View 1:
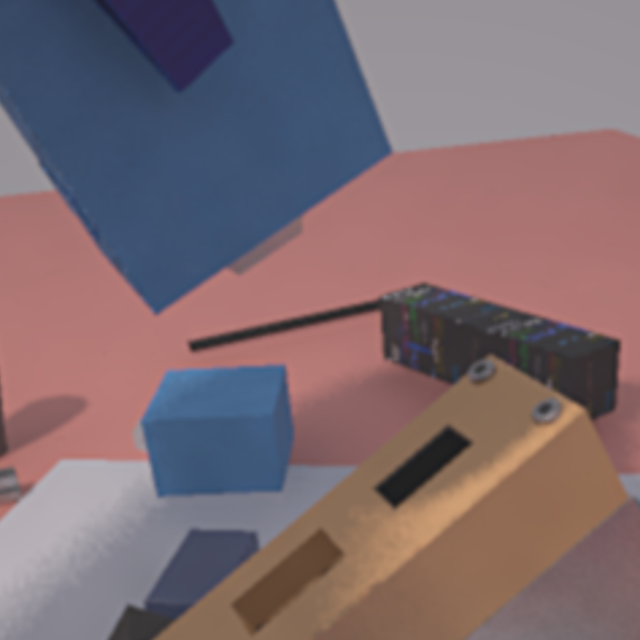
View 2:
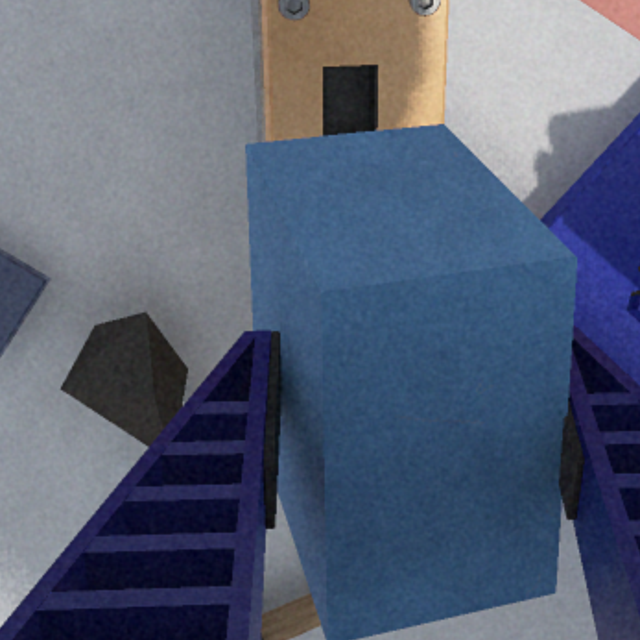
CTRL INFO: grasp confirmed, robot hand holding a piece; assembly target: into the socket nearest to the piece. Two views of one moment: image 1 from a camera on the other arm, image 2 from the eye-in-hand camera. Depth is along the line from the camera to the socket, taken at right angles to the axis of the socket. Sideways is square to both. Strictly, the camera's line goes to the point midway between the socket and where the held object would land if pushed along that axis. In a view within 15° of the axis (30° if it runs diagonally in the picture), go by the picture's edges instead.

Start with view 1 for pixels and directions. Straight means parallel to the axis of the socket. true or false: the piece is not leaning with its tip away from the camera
false
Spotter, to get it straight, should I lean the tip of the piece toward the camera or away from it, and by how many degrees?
Toward the camera, 7°
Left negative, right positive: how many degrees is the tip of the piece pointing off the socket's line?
-6°
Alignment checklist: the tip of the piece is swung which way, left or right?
left
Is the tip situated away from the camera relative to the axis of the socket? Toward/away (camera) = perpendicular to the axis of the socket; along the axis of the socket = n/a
yes
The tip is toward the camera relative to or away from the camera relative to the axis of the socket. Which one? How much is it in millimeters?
9.4 mm away
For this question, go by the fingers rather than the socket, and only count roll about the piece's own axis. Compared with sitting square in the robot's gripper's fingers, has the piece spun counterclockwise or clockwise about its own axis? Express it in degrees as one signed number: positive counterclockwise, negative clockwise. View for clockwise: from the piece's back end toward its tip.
1
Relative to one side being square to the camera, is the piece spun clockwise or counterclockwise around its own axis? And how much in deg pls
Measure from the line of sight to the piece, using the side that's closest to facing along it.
11° counterclockwise
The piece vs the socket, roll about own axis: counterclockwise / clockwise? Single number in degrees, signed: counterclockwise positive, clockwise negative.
-1
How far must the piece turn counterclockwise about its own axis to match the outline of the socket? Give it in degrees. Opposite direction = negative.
1
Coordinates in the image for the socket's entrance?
(422, 466)
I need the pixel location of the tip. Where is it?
(264, 248)
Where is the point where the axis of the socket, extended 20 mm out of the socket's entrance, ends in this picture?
(377, 401)
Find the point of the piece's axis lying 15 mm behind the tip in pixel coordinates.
(227, 180)
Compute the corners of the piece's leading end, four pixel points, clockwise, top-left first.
(226, 264), (287, 222), (301, 233), (239, 276)
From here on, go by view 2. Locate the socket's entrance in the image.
(350, 114)
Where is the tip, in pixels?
(334, 254)
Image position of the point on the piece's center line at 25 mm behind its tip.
(374, 325)
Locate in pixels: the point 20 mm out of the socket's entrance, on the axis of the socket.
(362, 156)
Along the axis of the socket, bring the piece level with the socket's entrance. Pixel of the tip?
(306, 115)
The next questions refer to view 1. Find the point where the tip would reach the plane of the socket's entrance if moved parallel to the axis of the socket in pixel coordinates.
(404, 449)
